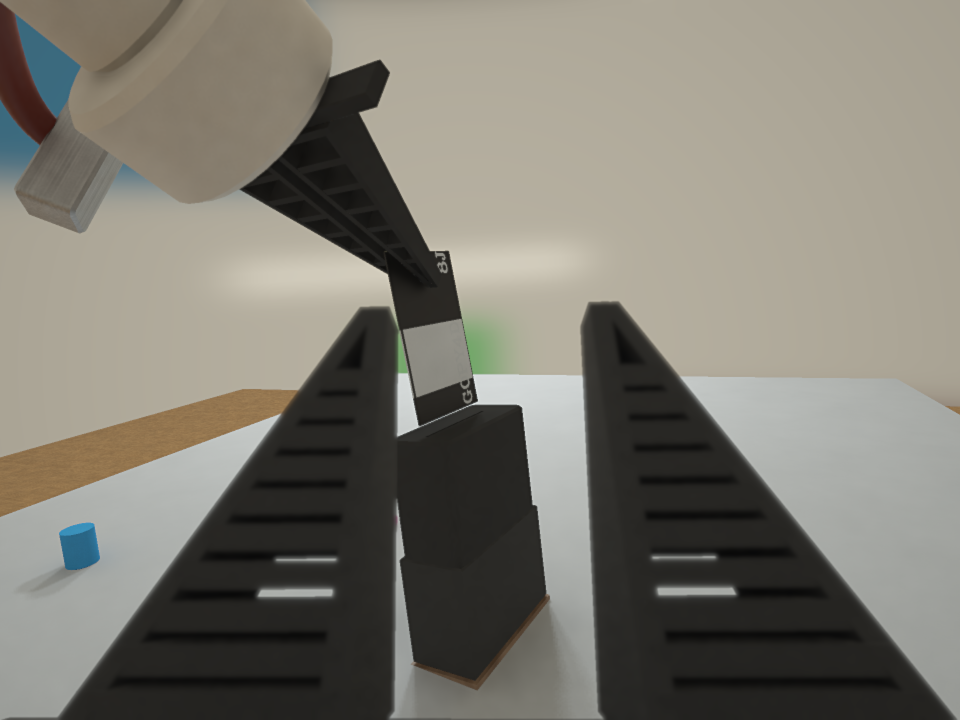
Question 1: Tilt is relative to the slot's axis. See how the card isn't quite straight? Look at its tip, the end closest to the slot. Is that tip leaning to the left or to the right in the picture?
Right
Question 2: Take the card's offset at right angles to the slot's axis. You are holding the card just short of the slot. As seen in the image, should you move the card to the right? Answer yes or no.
Yes
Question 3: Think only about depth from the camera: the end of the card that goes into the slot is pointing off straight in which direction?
Toward the camera
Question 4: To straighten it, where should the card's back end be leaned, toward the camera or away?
It should be leaned toward the camera.
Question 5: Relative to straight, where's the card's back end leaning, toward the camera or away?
It's leaning away from the camera.
